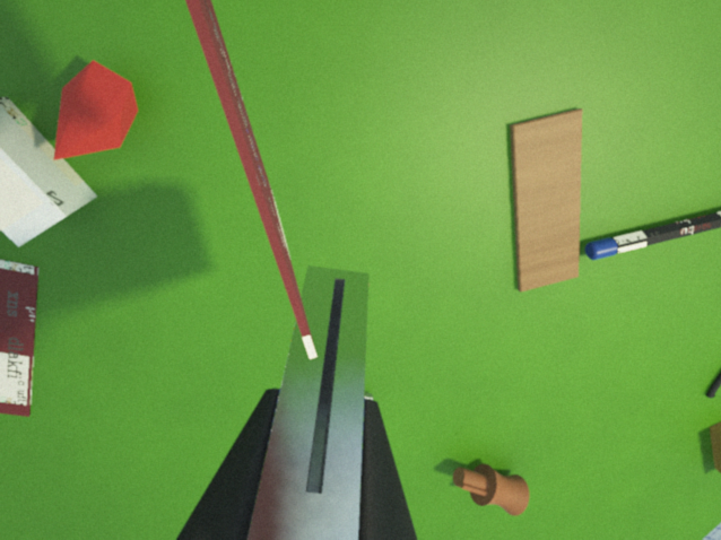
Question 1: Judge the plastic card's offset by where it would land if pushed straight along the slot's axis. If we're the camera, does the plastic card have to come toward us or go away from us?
away from us
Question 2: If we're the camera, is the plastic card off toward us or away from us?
toward us
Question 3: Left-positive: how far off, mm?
10 mm
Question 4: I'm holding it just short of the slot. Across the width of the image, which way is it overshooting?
To the left.
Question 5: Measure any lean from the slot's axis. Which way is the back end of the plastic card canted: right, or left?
It's canted left.
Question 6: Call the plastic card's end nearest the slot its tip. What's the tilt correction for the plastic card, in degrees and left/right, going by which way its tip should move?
17.6° left
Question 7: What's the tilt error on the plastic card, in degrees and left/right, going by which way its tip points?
17.6° right
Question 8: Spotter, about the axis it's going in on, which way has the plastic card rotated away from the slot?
Counterclockwise
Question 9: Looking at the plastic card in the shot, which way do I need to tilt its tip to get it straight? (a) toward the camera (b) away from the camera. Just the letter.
b
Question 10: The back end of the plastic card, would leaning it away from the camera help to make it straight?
No
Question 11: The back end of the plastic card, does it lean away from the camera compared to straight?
Yes
